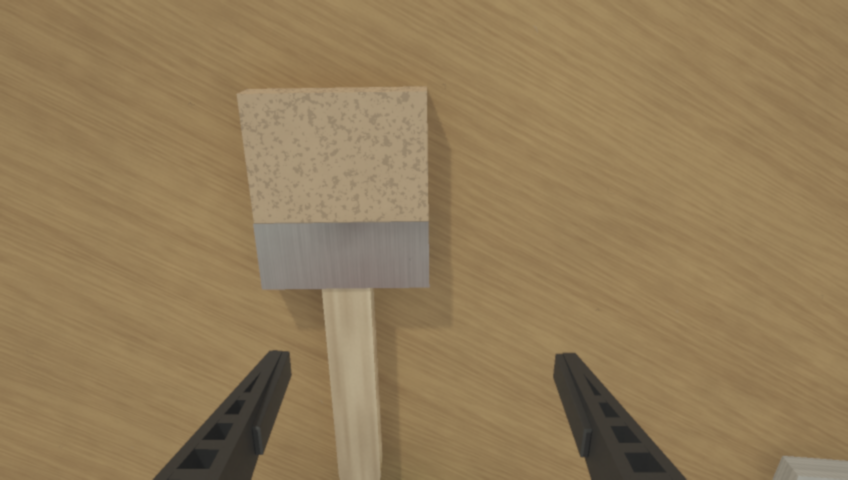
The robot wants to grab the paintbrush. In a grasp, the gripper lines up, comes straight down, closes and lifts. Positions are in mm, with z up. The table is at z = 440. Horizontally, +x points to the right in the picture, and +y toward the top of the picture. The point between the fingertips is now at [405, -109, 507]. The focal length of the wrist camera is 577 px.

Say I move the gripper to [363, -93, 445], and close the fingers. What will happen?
A finger hits the paintbrush on the way in.

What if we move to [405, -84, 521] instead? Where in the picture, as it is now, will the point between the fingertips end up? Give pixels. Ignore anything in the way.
[421, 308]

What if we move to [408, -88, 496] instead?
[430, 278]

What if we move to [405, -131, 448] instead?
[423, 323]

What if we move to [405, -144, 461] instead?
[423, 369]

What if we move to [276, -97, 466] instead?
[42, 262]

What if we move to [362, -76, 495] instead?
[269, 237]

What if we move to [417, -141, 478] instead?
[457, 391]
